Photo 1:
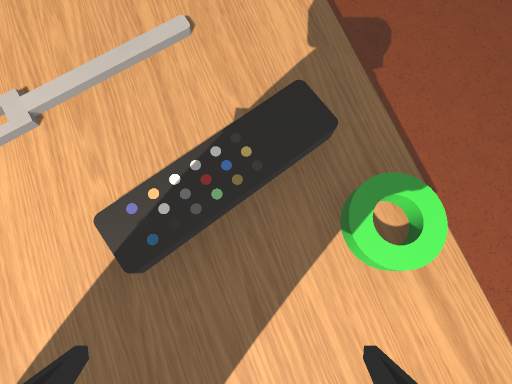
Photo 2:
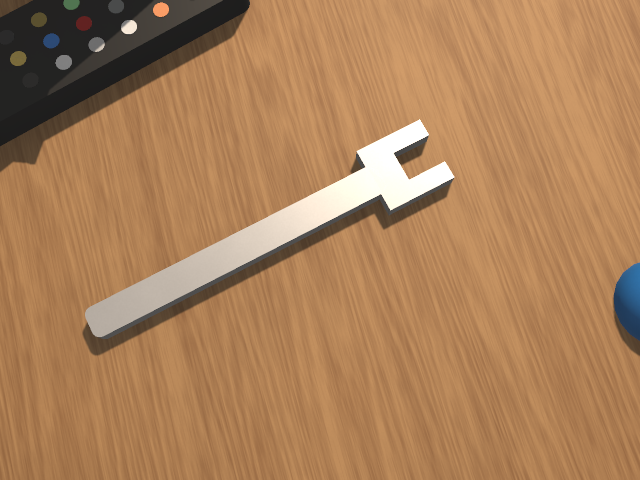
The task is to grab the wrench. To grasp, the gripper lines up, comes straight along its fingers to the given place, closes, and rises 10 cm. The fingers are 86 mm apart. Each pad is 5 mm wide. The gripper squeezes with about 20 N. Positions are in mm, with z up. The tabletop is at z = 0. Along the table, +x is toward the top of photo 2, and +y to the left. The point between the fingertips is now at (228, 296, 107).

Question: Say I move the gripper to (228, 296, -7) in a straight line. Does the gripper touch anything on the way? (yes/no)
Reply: yes
